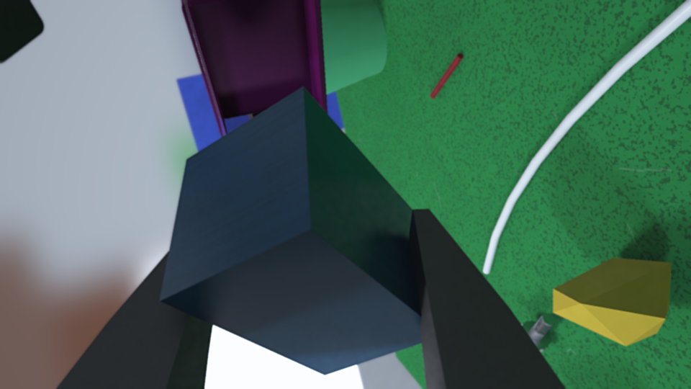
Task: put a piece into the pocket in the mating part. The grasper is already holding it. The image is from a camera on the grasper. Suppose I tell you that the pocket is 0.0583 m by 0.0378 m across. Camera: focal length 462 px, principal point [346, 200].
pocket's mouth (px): [266, 77]
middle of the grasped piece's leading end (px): [311, 188]
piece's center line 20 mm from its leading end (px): [315, 246]
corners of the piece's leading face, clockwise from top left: [186, 158], [303, 86], [414, 212], [317, 256]
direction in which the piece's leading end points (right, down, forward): [-0.09, -0.76, 0.65]
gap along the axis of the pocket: 53.1 mm
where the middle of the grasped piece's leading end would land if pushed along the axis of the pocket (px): [274, 78]
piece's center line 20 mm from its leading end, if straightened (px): [331, 244]
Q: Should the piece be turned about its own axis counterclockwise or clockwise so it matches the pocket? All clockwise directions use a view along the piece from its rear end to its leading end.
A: clockwise
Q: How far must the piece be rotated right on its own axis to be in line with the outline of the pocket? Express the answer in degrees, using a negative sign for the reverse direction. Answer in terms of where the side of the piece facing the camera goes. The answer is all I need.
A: 31
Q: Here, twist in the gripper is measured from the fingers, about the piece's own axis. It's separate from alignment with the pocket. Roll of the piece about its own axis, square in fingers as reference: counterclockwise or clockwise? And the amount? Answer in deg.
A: 31 degrees counterclockwise
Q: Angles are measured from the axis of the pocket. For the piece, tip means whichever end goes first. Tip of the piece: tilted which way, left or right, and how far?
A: 11° to the right
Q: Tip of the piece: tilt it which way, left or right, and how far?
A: 11° to the left
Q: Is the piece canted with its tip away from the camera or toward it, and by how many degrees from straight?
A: Tip away from the camera, 3°
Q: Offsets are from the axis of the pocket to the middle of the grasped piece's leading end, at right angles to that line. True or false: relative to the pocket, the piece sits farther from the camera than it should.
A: True
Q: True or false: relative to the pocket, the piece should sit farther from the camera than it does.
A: False
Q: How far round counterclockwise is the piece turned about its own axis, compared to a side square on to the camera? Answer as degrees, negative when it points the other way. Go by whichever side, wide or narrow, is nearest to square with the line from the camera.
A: 34
